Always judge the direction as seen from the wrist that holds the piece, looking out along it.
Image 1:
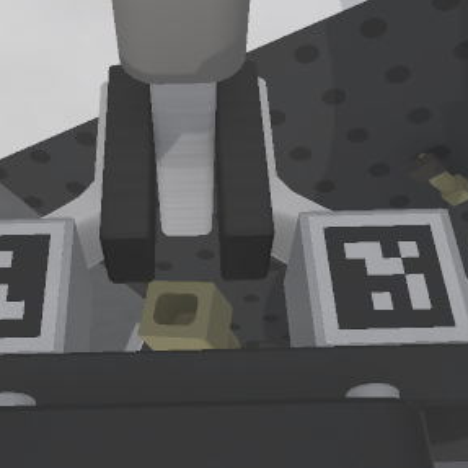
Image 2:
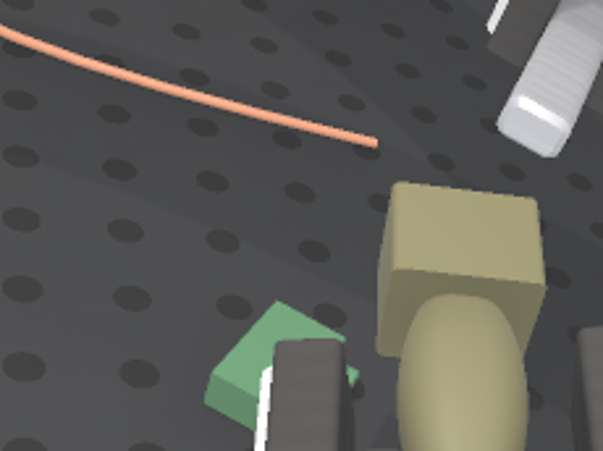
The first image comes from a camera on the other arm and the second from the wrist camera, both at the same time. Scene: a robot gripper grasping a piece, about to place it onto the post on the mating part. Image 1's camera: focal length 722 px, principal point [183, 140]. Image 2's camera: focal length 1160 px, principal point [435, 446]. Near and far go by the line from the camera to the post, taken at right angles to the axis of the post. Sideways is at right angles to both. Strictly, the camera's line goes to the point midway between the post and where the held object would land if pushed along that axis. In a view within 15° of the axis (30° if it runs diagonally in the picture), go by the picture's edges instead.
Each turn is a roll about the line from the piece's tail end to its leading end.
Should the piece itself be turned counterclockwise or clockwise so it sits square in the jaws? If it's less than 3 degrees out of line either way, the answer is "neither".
counterclockwise
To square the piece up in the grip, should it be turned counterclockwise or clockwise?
counterclockwise
